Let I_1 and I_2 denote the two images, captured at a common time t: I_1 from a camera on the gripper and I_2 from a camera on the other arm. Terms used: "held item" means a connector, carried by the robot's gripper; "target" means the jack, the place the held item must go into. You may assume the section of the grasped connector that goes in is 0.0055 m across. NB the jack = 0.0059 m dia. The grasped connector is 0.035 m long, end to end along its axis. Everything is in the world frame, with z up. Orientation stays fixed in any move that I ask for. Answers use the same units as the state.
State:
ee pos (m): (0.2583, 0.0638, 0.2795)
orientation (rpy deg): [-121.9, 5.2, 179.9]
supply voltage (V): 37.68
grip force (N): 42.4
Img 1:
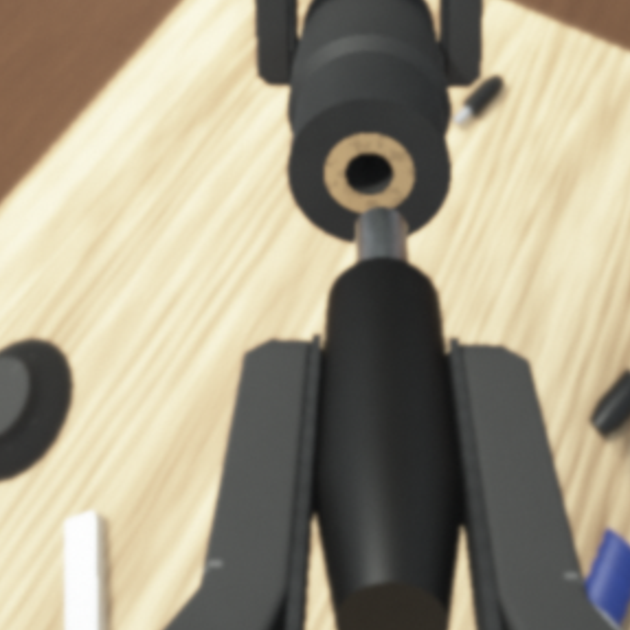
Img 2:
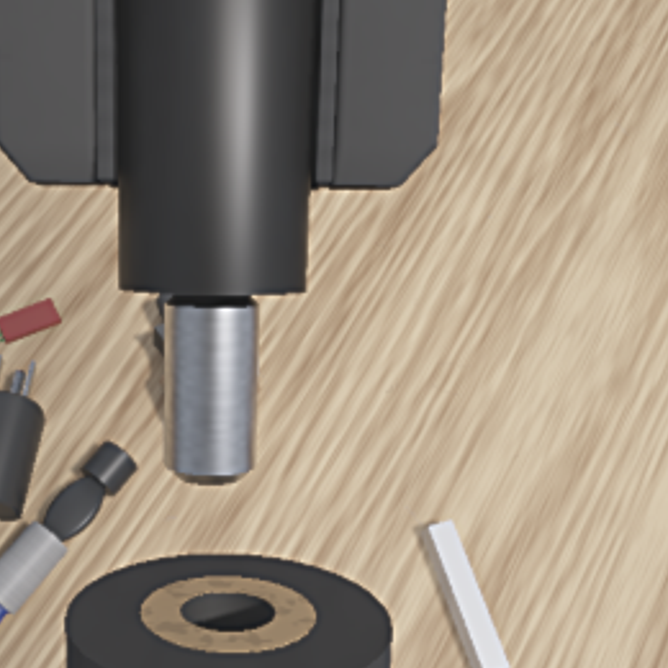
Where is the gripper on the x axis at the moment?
0.2583
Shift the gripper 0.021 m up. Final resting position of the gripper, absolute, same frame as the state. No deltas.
(0.2583, 0.0638, 0.3005)
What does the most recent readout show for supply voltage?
37.68 V
